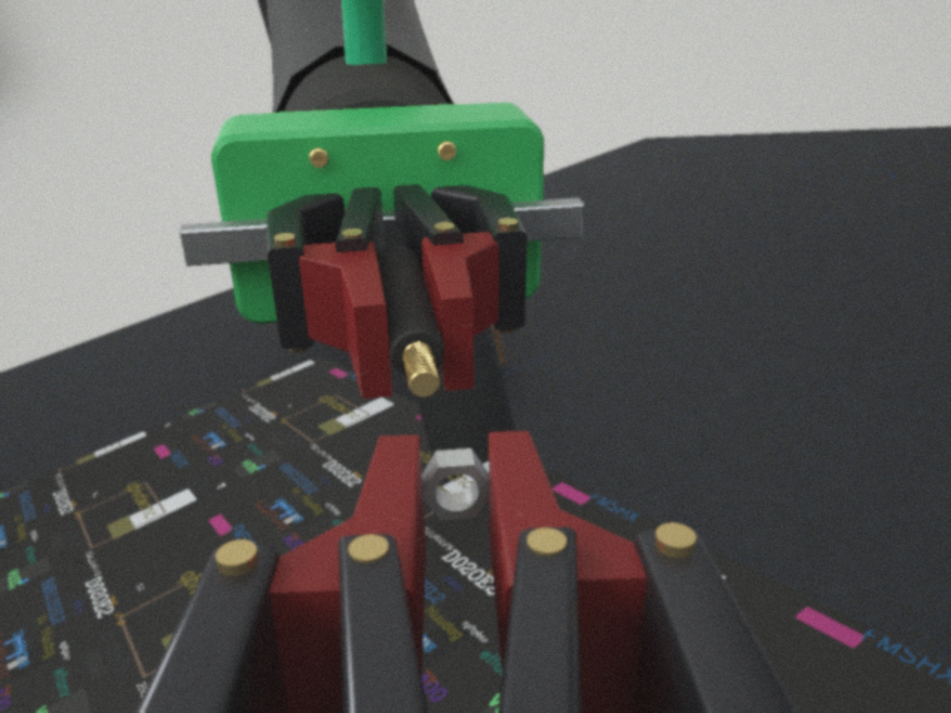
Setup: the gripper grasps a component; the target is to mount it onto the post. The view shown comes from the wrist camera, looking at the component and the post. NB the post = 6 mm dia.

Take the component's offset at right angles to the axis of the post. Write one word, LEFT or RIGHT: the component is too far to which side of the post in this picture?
RIGHT
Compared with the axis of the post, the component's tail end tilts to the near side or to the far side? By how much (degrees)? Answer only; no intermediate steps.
7° to the near side
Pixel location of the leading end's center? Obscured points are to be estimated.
(454, 475)
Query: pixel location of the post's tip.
(424, 384)
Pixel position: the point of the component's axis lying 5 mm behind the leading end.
(457, 492)
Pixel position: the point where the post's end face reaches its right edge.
(439, 380)
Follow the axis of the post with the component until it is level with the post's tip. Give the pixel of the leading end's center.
(431, 383)
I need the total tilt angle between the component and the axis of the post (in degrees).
7
